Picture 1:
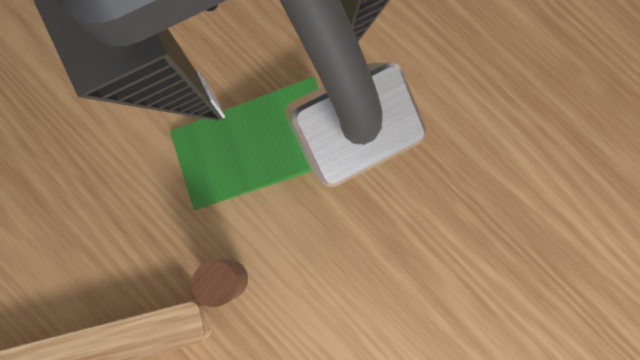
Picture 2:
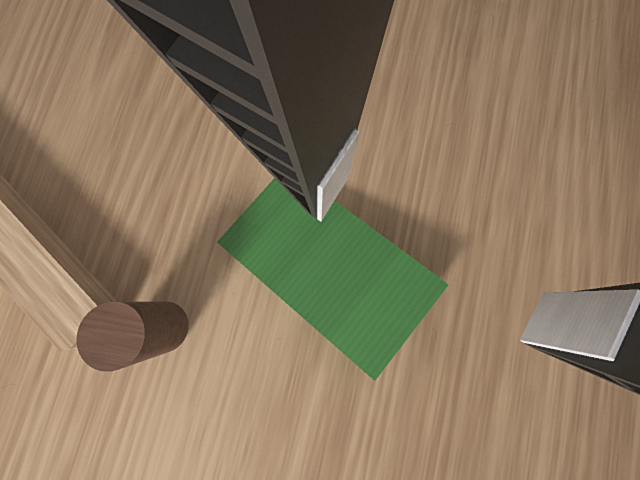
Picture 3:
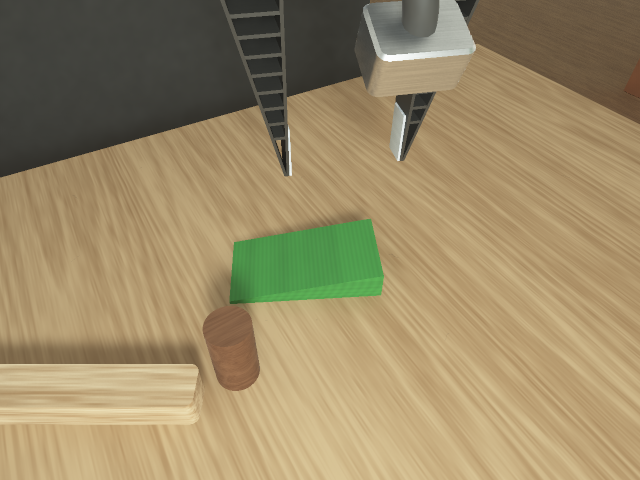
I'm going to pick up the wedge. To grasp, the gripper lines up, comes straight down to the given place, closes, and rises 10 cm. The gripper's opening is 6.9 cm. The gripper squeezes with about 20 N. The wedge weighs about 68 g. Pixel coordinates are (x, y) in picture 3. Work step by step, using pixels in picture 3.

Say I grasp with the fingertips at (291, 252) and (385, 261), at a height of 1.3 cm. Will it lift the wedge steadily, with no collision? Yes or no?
Way in: clear.
The fingers overlap it by 0.8 cm from their tips.
They meet a corner or a slope.
That's too steep for friction to hold.
Answer: No
